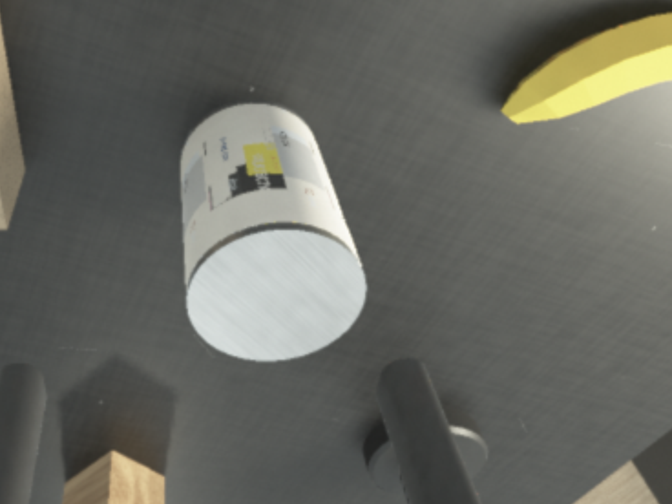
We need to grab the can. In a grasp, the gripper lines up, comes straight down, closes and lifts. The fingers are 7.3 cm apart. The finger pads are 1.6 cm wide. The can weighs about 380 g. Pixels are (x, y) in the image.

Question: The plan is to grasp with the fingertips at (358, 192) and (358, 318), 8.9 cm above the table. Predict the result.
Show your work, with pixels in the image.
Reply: Way in: clear.
The fingers overlap it by 2.1 cm from their tips.
They meet a corner or a slope.
That's too steep for friction to hold.
Answer: It slips out as the fingers close.
